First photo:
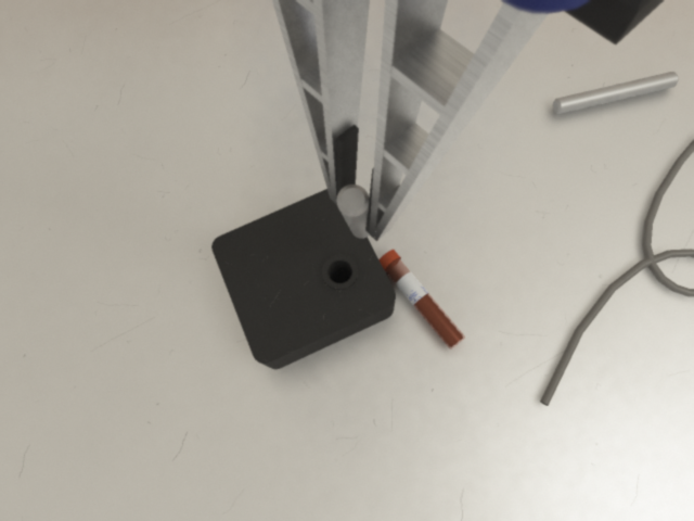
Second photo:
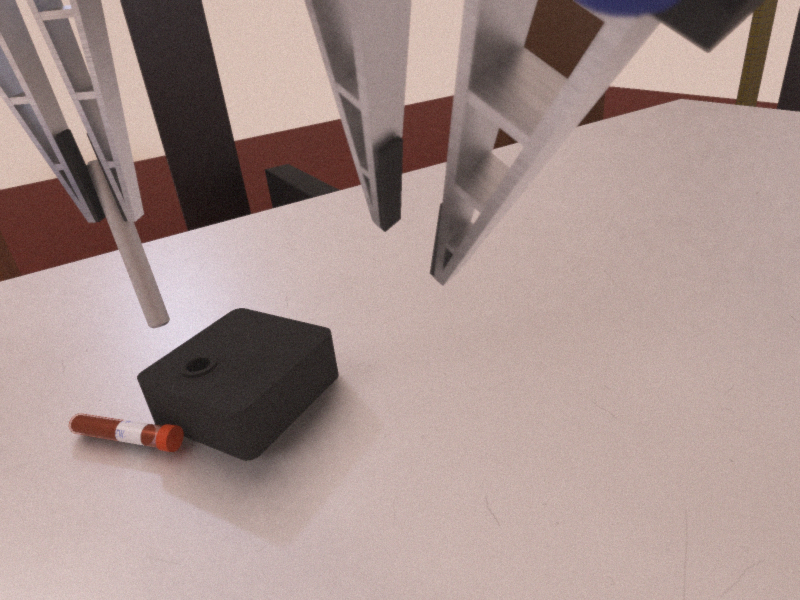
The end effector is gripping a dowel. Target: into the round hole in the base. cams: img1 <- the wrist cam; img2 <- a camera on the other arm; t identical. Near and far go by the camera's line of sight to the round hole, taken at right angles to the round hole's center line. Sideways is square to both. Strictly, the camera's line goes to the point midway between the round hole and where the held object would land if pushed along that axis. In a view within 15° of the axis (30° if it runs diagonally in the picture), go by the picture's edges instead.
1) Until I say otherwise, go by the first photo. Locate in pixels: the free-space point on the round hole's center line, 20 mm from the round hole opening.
[337, 260]
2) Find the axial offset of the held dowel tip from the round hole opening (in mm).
37.9
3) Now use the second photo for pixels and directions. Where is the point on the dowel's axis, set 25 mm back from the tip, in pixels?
[143, 280]
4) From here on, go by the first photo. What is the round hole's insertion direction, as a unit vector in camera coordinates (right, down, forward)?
[0.06, 0.31, 0.95]
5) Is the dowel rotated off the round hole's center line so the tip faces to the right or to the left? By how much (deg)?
2.8 deg right
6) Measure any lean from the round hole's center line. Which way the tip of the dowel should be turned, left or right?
It should be turned to the left.
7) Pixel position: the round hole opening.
[339, 271]
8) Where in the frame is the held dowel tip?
[361, 227]
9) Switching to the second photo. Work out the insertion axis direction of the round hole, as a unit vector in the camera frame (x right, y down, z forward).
[0.09, 0.87, 0.48]
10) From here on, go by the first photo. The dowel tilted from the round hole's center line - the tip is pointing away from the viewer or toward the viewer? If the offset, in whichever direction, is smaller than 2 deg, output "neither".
away
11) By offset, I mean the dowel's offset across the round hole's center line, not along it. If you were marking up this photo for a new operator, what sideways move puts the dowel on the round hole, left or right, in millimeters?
Left, 15.5 mm
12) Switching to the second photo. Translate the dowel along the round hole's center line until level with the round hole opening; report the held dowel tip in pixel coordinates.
[180, 383]
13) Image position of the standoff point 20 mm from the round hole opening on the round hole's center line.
[188, 335]
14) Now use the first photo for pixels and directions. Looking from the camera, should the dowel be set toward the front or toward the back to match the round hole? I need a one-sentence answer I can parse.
It should be set toward the front.
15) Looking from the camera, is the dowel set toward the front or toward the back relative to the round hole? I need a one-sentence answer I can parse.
It is set toward the back.
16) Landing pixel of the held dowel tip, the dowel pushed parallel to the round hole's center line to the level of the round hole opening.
[363, 251]
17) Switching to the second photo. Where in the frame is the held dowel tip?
[160, 325]
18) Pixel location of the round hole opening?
[198, 364]
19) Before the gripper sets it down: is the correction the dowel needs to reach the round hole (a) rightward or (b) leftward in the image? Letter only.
a
